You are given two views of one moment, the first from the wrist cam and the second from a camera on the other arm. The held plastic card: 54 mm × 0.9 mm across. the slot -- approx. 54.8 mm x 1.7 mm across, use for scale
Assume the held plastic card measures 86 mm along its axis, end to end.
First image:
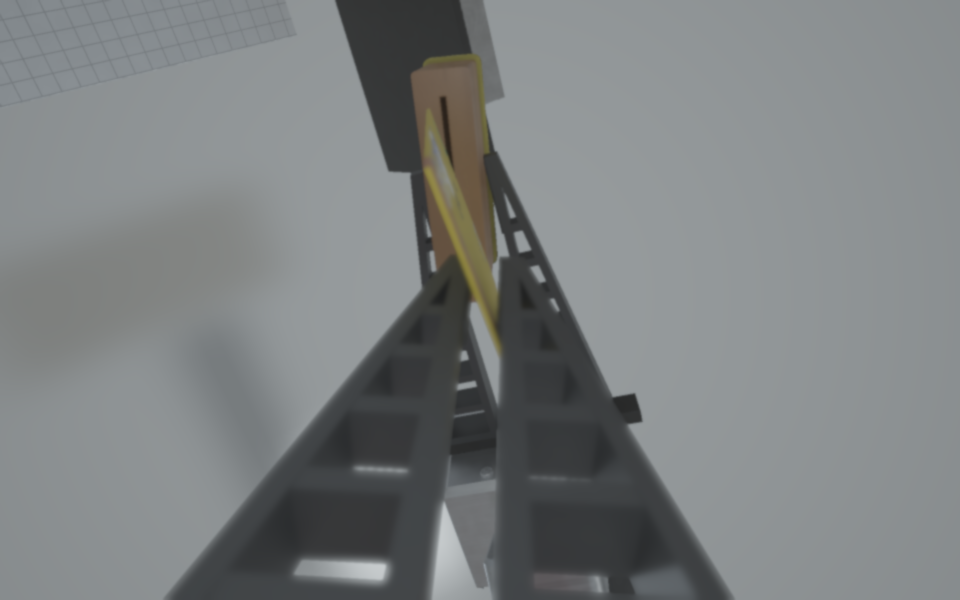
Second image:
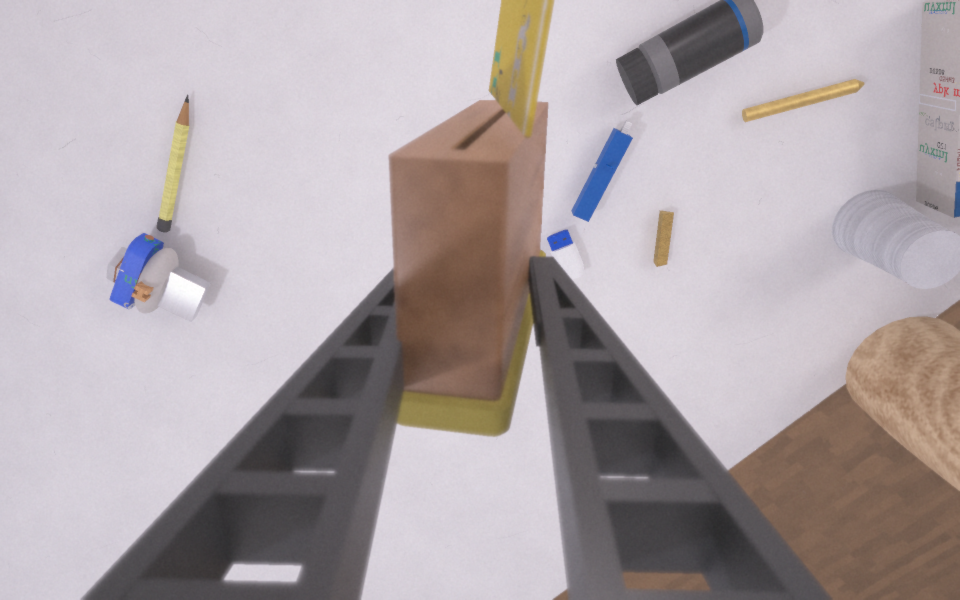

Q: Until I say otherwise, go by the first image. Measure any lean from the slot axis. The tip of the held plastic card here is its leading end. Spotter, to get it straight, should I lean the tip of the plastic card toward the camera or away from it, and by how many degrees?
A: Toward the camera, 4°
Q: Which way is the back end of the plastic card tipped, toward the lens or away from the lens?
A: Toward the lens
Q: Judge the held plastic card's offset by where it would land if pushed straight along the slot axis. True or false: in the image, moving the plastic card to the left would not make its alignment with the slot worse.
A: True
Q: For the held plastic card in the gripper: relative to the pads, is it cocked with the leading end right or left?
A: left
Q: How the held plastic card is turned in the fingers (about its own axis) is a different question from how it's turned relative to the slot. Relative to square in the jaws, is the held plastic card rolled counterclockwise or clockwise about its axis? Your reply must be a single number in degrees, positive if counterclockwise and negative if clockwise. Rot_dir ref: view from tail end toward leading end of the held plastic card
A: +22
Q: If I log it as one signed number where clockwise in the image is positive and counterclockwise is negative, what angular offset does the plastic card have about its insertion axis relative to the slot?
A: -15°
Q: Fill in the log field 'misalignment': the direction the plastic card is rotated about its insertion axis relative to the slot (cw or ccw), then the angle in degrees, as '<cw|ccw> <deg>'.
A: ccw 15
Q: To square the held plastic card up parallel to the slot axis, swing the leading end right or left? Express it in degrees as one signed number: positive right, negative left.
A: +6
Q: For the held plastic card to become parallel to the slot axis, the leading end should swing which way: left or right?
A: right
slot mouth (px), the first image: (453, 195)
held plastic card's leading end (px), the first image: (462, 200)
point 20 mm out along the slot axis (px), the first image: (446, 215)
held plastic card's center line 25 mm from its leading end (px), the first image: (467, 224)
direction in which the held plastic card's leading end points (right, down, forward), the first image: [-0.07, -0.38, 0.92]
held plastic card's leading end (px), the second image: (504, 109)
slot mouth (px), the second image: (489, 121)
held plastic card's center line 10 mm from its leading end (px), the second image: (514, 48)
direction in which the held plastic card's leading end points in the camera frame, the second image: [-0.14, 0.91, 0.40]
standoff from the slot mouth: 2 mm
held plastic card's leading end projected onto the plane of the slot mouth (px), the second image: (504, 123)
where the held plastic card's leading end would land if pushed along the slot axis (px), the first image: (463, 198)
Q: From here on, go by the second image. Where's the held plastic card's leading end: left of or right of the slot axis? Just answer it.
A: right
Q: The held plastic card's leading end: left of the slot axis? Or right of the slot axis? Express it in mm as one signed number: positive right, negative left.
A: +3
